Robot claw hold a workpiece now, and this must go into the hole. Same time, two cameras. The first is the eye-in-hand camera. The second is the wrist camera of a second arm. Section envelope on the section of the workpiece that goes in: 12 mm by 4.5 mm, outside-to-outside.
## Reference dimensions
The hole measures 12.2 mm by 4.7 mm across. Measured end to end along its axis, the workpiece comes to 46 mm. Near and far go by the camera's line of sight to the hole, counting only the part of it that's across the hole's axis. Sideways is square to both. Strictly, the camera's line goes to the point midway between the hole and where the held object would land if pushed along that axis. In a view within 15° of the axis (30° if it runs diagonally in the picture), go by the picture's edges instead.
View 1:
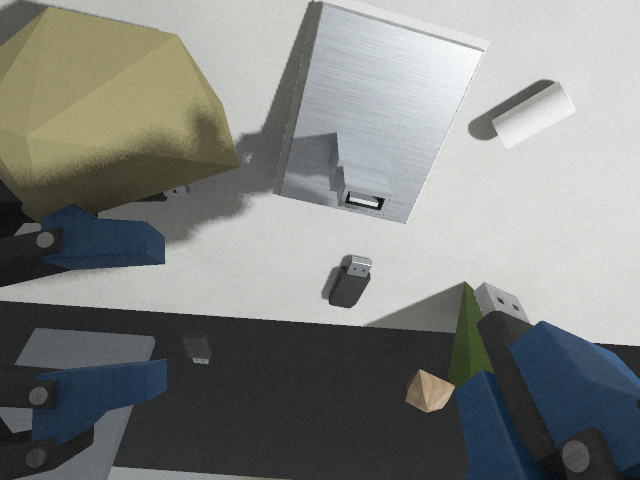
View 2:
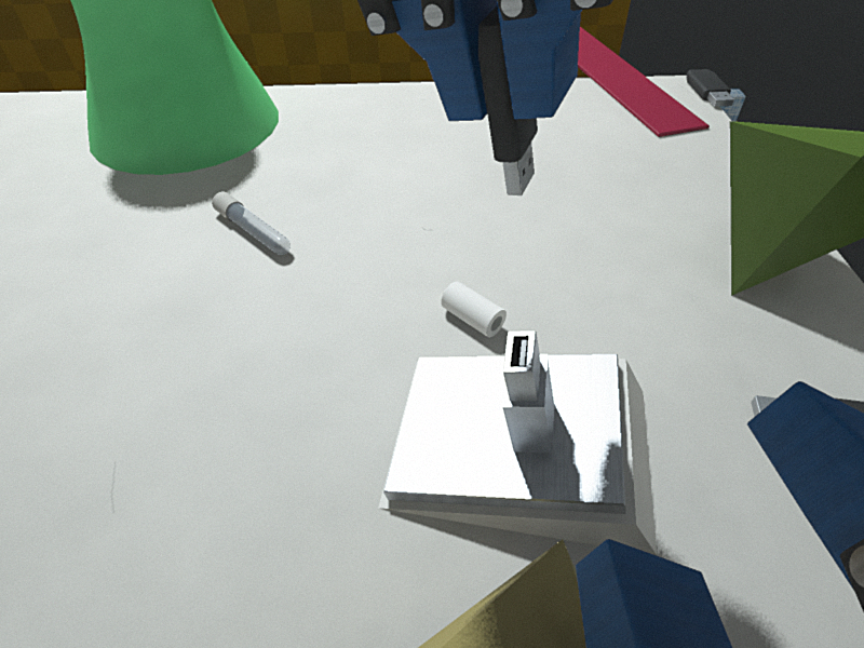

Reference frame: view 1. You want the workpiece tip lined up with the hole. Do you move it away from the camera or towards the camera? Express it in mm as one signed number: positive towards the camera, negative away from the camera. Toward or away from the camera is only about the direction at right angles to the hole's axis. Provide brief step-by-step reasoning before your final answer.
View 1: tip at (495, 294), hole at (364, 200)
View 2: tip at (521, 184), hole at (519, 350)
Let g be the gap along the axis, d the offset away from view 1's camera, and s the offset to the right in view 1
s ≈ 26.8 mm
In view 1 it looks 31.3 mm out along the axis: 0.52 g + 0.84 d - 0.16 s = 31.3
In view 2 it looks 9.5 mm across the axis (right is positive): 0.91 d - 0.42 s = 9.5
Solving: g = 31.6 mm, d = 22.8 mm
Final answer: 22.8

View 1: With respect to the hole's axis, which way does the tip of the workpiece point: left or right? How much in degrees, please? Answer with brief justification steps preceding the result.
Tip at (495, 294)
10 mm back along its center line: (507, 321)
If it were straight, that would be at (508, 321)
The difference has a component of 0.7 px left
At about 4.16 px/mm, that's 0.7 / 4.16 = 0.2 mm
Its rear end leans asin(0.2 / 10) = 1° that way, so its tip points right
Final answer: 1° right

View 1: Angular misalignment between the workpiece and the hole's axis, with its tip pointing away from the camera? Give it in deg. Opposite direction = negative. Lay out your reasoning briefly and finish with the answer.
If it were straight, the workpiece would be seen about 48° from end-on
It's seen about 49° from end-on
Its rear end leans 49 - 48 = 1° away from the camera, so its tip points towards the camera
Final answer: -1

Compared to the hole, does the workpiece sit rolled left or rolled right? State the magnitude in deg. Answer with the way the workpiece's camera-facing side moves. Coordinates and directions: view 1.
14° right
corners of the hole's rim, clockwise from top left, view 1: (348, 190), (385, 198), (380, 210), (344, 202)
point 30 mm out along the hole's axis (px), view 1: (374, 259)
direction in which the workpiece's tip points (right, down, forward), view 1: [0.01, -0.61, 0.79]
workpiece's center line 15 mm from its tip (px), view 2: (515, 135)
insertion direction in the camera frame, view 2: [0.24, 0.70, 0.67]
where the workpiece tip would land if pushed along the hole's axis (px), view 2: (533, 269)
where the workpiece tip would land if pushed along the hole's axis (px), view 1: (462, 228)
